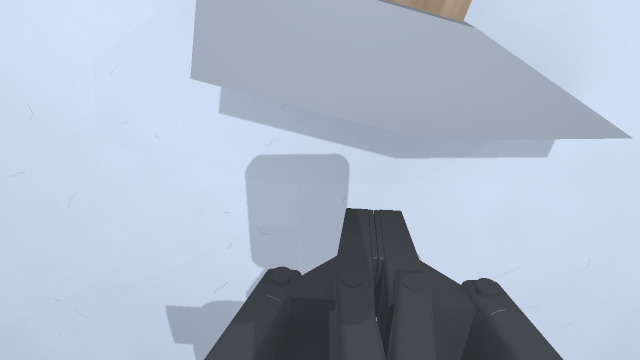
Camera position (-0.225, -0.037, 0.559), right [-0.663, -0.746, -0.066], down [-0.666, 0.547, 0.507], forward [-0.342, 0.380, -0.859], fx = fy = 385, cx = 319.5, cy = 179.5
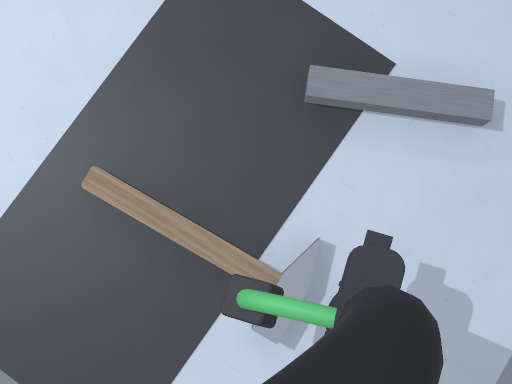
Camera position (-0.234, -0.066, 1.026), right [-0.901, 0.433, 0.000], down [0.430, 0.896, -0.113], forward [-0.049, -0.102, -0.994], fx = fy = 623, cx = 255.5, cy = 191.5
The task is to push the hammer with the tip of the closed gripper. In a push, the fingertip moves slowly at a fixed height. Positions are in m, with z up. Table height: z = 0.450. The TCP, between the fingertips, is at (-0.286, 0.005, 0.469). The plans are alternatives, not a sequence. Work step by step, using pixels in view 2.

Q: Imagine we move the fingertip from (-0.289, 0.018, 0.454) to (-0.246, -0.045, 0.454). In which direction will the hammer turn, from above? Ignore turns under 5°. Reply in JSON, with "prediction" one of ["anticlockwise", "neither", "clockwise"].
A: Center of mass: (274, 288)
Path: (351, 321) to (277, 278)
Looking along the push, its line passes 0.009 m right of the center of mass.
Pushing on the right turns it counterclockwise.
Answer: {"prediction": "anticlockwise"}

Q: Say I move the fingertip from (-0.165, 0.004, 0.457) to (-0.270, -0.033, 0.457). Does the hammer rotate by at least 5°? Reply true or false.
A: Center of mass: (274, 288)
Path: (219, 367) to (307, 278)
Looking along the push, its line passes 0.016 m right of the center of mass.
Pushing on the right turns it counterclockwise.
Answer: true

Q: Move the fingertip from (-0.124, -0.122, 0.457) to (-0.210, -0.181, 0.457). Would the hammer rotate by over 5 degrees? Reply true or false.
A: Center of mass: (274, 288)
Path: (120, 259) to (178, 161)
Looking along the push, its line passes 0.134 m left of the center of mass.
Pushing on the left turns it clockwise.
Answer: true

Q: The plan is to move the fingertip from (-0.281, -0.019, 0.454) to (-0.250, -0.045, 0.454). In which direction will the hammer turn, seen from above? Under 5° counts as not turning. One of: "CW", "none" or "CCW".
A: Center of mass: (274, 288)
Path: (325, 287) to (281, 276)
Looking along the push, its line passes 0.011 m right of the center of mass.
Pushing on the right turns it counterclockwise.
Answer: CCW
